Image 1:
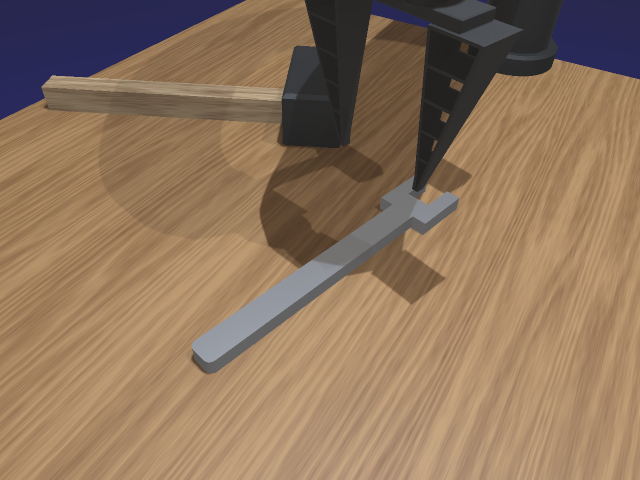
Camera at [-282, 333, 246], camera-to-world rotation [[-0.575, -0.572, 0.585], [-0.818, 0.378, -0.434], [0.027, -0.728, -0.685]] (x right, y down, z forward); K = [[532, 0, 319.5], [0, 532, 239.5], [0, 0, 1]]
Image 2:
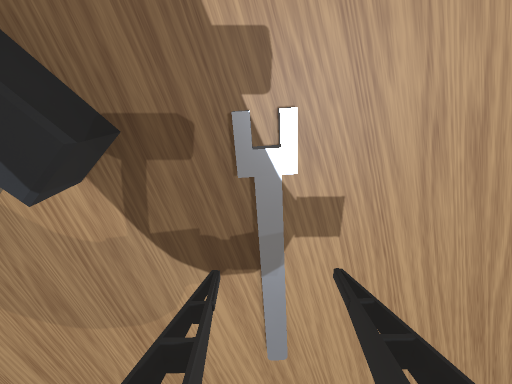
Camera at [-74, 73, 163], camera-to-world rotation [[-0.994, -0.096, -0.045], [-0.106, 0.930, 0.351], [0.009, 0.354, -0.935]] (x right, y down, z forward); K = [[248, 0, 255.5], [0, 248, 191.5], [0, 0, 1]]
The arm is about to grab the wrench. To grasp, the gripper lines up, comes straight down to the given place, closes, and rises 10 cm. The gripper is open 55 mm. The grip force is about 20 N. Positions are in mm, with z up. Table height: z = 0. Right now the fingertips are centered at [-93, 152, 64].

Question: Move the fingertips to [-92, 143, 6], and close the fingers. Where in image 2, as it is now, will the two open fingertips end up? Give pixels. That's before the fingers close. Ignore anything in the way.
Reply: [229, 208] and [308, 207]

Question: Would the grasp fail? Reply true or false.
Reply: false
